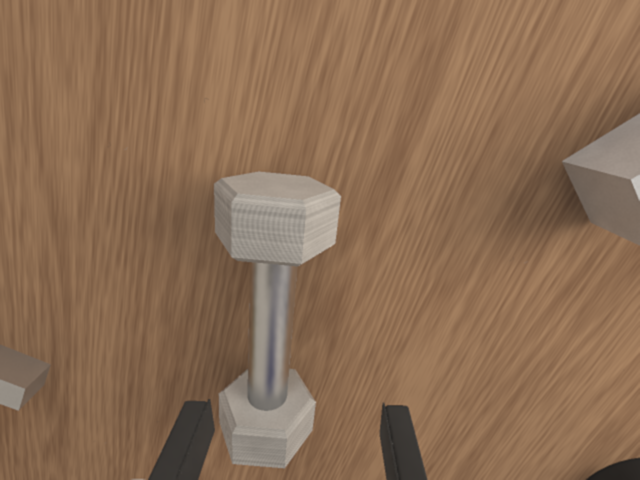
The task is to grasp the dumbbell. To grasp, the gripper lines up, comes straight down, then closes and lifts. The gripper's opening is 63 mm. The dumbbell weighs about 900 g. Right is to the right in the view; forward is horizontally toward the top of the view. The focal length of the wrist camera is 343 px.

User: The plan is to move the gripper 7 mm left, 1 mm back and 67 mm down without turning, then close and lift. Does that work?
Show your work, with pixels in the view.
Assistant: Open fingertips: [237, 313] and [350, 315]
Their height above the table: 22 mm
Way in: clear.
The fingers overlap it by 16 mm from their tips.
Width at the pads: 24 mm
Once gripped, the pads press on it head-on.
Weight: about 900 g
Center of mass: [270, 326], 5 mm horizontally from the middle of where it's gripped
The pads can hold that.
Answer: Yes.

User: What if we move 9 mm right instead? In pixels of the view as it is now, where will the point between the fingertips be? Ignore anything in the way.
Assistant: [321, 417]

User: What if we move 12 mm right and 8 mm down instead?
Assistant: [328, 400]

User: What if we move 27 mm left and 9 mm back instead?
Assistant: [227, 432]

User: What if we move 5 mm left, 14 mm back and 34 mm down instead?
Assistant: [293, 378]
